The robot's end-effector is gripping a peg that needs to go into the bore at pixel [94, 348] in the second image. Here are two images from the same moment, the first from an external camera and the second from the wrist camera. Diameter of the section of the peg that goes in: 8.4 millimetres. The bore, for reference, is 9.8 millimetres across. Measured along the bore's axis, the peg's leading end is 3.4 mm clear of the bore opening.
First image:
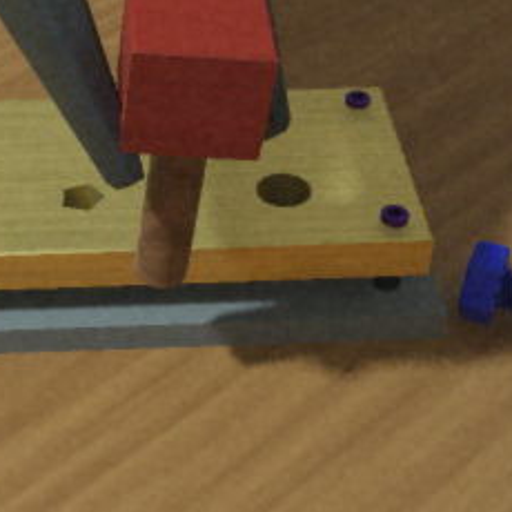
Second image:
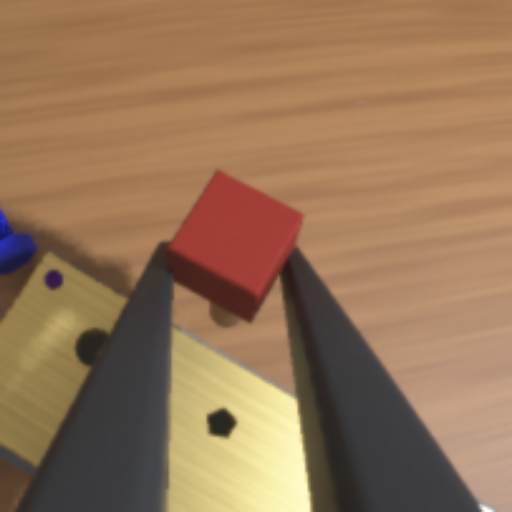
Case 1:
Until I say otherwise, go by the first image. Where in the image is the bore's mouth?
(283, 190)
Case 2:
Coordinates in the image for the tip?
(160, 269)
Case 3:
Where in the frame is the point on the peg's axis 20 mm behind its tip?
(175, 173)
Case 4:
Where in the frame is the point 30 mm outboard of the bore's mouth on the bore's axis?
(293, 42)
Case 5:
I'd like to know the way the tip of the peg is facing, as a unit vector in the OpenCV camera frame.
[-0.08, 0.76, 0.64]
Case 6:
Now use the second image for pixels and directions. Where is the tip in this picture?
(226, 310)
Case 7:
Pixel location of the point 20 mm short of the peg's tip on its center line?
(230, 282)
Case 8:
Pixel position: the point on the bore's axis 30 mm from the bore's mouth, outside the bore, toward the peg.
(88, 323)
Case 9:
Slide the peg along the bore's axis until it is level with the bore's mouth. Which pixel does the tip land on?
(225, 313)
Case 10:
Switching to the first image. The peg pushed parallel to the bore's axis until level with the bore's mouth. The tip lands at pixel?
(160, 285)
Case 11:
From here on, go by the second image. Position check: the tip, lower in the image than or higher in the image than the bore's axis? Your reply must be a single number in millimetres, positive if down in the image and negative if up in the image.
-8.9
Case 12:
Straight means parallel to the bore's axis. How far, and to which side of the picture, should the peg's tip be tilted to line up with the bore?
4° to the left
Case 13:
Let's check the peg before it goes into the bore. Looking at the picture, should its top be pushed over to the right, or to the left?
Right
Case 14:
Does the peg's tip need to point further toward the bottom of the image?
No
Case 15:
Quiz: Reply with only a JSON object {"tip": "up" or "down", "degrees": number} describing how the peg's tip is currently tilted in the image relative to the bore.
{"tip": "down", "degrees": 6}
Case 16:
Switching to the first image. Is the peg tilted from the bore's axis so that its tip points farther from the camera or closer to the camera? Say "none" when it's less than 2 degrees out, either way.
farther
